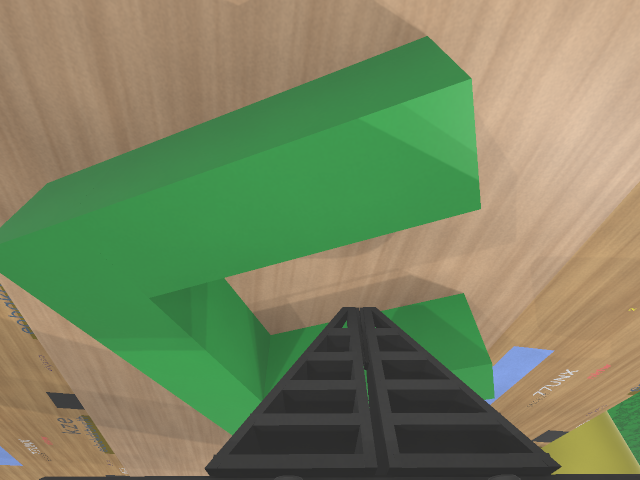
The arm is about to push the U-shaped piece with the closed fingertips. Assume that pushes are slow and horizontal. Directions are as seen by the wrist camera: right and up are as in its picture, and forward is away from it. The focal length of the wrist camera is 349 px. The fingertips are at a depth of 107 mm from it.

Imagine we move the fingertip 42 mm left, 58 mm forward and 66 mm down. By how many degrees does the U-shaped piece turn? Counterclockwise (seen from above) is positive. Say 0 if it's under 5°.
-22

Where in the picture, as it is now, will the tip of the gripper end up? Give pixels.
(256, 425)

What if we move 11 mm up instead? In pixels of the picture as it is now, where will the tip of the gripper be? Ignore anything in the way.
(358, 273)
